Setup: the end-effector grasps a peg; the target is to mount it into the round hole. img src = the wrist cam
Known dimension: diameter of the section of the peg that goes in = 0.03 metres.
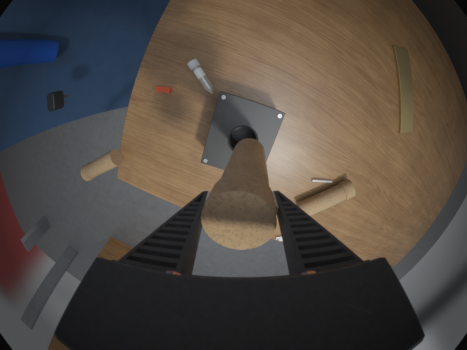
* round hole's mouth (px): (242, 140)
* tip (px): (249, 153)
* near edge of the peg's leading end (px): (247, 138)
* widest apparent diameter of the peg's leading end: 31 px
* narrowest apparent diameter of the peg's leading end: 30 px
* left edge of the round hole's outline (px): (229, 141)
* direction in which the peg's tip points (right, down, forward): [0.13, -0.41, 0.90]
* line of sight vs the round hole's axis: 15°
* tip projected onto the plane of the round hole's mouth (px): (247, 143)
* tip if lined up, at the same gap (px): (243, 150)
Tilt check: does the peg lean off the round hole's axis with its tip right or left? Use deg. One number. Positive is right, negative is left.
5
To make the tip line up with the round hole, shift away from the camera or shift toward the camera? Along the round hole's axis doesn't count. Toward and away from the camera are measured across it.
toward
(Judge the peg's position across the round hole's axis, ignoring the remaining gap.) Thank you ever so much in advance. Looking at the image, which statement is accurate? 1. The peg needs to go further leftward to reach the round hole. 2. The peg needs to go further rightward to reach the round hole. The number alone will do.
1
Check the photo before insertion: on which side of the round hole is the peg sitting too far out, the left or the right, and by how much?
The right, 5 mm
